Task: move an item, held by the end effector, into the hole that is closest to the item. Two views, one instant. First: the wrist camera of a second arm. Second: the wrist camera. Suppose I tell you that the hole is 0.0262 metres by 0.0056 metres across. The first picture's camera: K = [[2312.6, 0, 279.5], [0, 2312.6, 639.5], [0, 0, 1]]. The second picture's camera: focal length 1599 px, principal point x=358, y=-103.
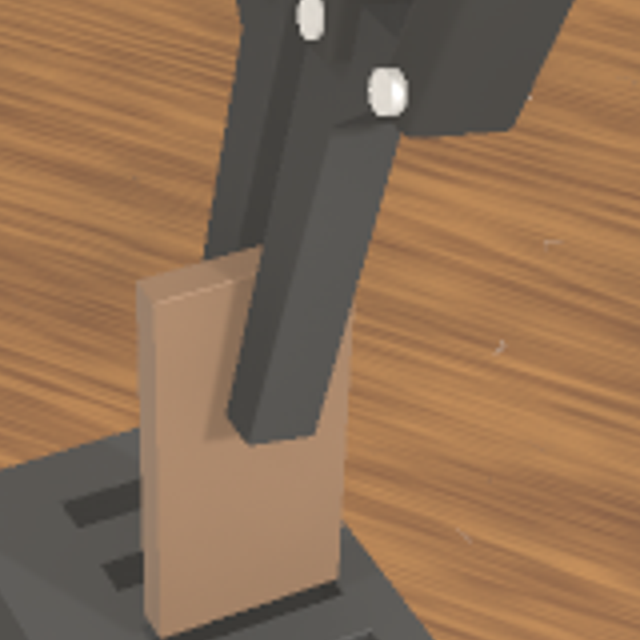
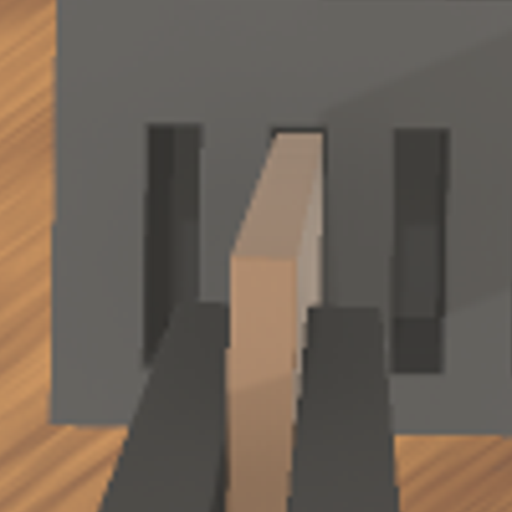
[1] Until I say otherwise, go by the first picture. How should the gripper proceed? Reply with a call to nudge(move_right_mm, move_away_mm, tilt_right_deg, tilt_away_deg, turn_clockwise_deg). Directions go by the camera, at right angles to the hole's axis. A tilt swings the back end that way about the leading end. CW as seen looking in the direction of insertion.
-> nudge(0.3, -0.2, 0, 0, 0)
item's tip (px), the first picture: x=242, y=597
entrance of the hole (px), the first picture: x=244, y=609
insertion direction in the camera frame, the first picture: [-0.02, 0.69, 0.72]
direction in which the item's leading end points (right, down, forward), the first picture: [-0.02, 0.70, 0.72]
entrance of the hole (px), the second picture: x=295, y=249
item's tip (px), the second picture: x=298, y=253
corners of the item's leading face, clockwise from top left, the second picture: x=277, y=132, x=323, y=133, x=318, y=373, x=272, y=372
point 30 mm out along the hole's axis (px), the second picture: x=278, y=331
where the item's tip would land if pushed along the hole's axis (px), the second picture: x=299, y=248
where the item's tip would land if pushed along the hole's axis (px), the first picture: x=242, y=608
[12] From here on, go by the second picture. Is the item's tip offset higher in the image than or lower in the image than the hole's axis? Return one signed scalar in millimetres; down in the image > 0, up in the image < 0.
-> -0.1
